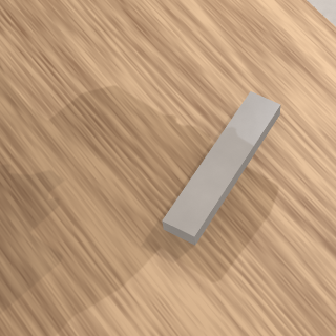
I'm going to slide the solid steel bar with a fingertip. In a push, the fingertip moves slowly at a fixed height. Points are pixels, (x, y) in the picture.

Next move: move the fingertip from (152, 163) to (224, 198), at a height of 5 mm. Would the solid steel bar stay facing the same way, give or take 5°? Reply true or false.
false
